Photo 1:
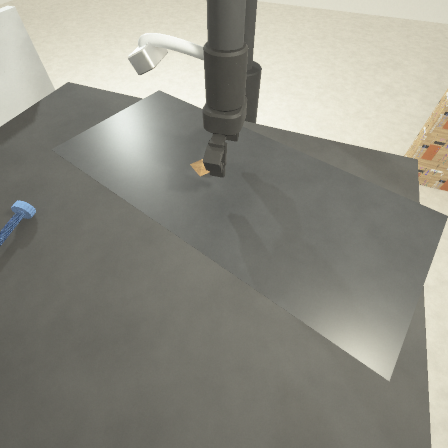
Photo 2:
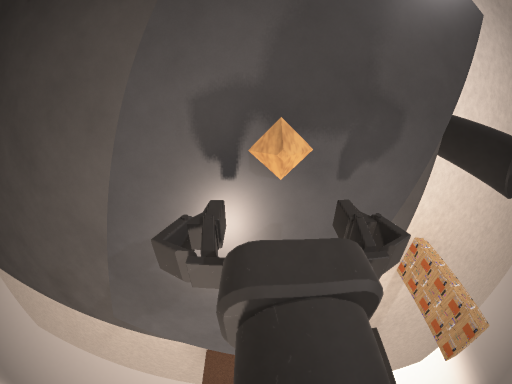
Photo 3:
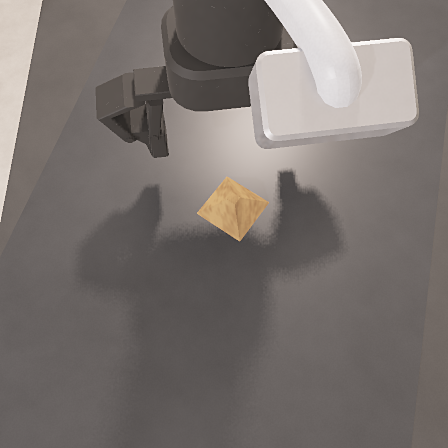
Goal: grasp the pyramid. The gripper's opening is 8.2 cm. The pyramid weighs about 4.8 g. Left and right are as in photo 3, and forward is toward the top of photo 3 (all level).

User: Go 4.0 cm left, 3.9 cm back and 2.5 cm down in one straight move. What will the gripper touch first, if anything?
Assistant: The pyramid
